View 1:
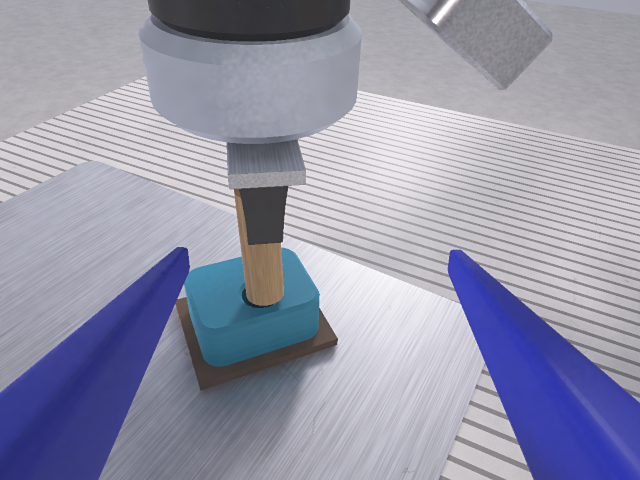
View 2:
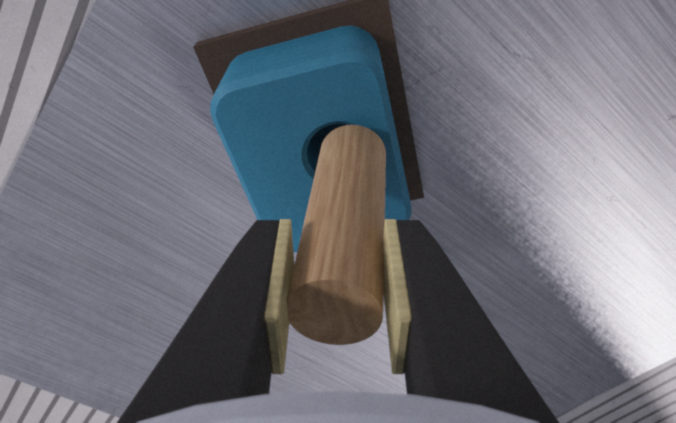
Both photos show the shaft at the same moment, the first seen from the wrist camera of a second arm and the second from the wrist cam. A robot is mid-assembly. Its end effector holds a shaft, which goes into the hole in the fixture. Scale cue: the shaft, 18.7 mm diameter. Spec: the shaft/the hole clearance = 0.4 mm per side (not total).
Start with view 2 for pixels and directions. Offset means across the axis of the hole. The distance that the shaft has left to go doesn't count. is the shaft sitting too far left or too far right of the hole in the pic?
too far right
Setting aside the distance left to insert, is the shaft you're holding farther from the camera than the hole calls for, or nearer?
Nearer
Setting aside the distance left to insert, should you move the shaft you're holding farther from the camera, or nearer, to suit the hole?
Farther
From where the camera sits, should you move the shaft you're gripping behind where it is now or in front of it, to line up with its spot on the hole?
Behind
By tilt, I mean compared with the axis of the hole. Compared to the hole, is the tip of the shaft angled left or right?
Right.
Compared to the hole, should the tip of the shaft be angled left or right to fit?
Left.
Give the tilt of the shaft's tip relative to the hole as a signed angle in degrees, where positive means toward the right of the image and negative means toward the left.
+5°
